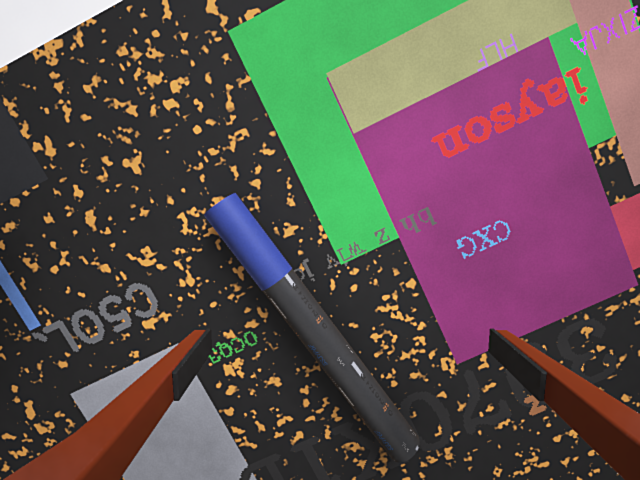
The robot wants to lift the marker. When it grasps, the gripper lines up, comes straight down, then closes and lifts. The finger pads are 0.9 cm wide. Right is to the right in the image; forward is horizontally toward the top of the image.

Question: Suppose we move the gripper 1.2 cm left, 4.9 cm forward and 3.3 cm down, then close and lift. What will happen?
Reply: A finger catches its edge, and pushes it aside.

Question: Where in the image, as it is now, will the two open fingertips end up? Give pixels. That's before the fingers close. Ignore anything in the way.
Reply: [201, 197] and [432, 196]

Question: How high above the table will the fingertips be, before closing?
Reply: 0.7 cm

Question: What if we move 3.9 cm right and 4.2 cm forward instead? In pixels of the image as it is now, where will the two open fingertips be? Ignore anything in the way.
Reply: [322, 220] and [614, 220]

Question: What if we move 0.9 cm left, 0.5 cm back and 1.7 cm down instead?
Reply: [203, 332] and [445, 332]

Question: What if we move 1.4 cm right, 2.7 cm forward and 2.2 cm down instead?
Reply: [261, 254] and [503, 254]

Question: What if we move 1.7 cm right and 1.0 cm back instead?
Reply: [260, 365] and [534, 365]

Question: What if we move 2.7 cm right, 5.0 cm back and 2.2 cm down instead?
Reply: [295, 426] and [519, 426]

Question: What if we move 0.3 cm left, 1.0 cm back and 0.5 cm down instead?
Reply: [209, 358] and [471, 358]

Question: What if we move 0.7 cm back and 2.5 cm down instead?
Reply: [230, 329] and [459, 330]
